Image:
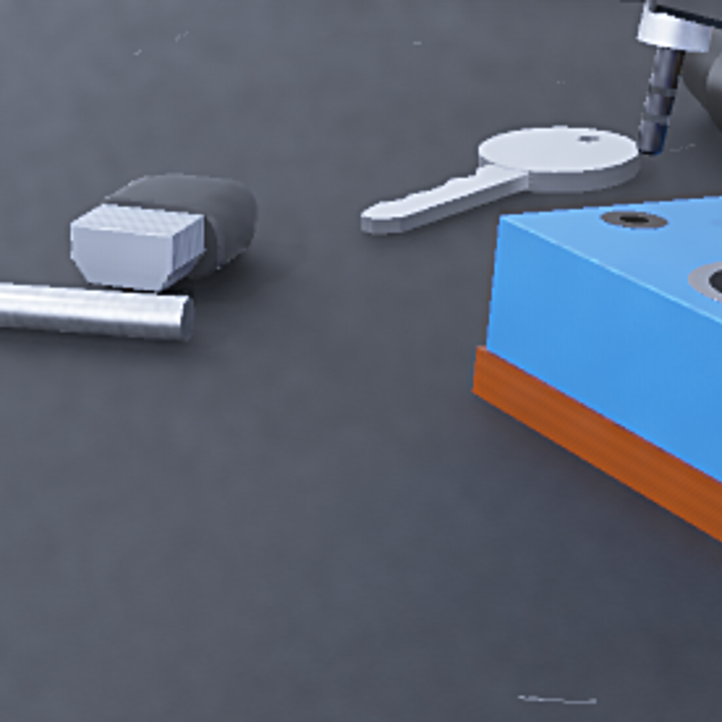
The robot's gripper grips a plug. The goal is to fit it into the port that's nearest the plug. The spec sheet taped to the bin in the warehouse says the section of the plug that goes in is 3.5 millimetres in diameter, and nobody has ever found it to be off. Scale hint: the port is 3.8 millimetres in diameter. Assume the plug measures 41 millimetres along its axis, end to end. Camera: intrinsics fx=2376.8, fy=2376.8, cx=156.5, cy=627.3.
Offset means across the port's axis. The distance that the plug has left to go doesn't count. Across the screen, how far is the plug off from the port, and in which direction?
0.7 mm to the right
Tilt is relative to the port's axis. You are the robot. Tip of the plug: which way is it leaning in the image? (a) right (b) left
b
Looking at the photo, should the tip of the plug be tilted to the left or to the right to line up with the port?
To the right.
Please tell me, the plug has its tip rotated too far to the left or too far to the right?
Too far to the left.
